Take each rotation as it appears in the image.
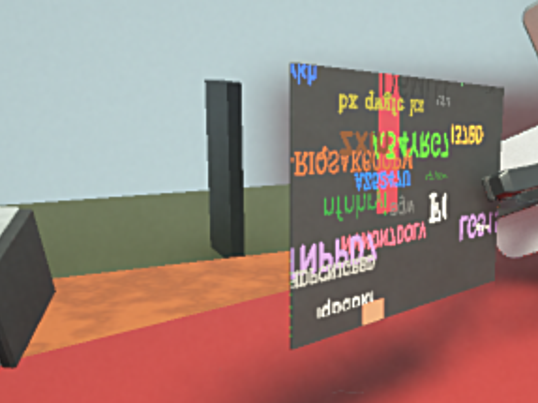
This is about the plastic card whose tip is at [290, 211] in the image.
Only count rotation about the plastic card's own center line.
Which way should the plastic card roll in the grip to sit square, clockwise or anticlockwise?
Anticlockwise
